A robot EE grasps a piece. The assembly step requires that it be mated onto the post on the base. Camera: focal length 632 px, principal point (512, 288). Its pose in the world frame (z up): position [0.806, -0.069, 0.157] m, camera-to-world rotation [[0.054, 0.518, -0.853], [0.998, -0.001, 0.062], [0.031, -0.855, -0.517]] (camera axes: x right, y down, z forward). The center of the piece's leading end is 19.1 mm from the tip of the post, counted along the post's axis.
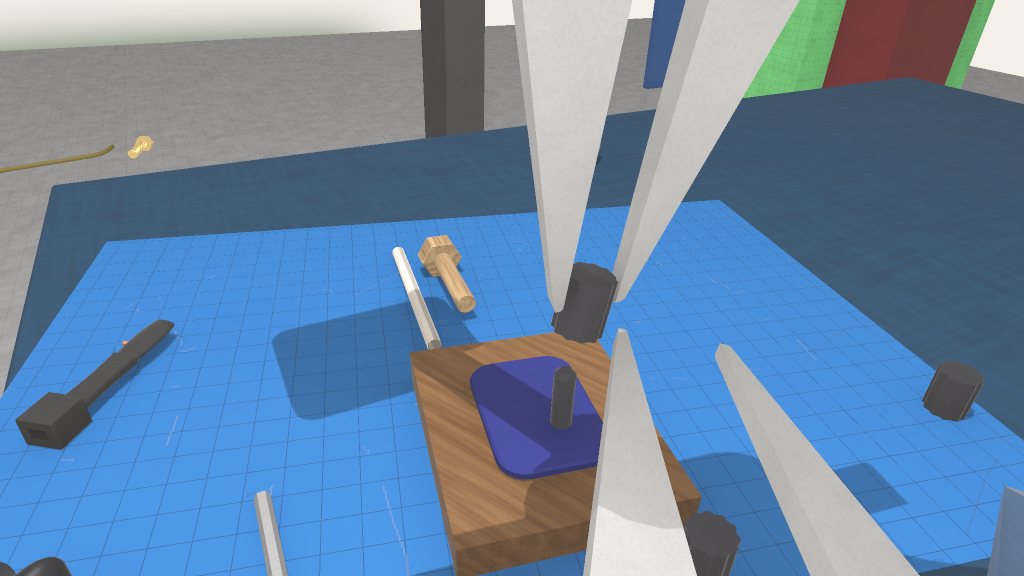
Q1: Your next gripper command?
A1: Swing the piece's top 8.4° left and 4.9° to the near side, pivoting on its leading end. Shift the piece 2 mm left and 6 mm to the far side. Then slide it straight on.

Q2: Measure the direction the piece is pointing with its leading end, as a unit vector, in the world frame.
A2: [0.05, -0.16, -0.99]

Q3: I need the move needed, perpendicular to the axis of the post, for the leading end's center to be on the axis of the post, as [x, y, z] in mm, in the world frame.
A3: [-6.0, -0.8, 0.0]

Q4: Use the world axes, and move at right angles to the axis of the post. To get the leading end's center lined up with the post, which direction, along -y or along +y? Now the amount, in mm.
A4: -y, 1 mm

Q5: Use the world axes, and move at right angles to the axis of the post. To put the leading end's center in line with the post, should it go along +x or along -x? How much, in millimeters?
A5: -x, 6 mm

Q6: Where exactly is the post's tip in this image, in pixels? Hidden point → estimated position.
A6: (565, 369)

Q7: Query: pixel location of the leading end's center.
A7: (576, 329)

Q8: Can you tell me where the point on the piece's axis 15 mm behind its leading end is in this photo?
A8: (589, 281)

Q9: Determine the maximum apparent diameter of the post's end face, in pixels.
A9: 12 px

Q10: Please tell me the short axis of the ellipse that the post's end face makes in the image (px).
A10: 8 px

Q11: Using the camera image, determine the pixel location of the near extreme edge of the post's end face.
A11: (565, 373)

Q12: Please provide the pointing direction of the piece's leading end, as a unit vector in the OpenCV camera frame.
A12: [-0.19, 0.87, 0.45]

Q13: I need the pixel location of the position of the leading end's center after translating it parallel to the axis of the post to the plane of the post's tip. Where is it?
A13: (571, 382)

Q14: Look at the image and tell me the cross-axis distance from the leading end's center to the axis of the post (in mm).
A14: 6 mm
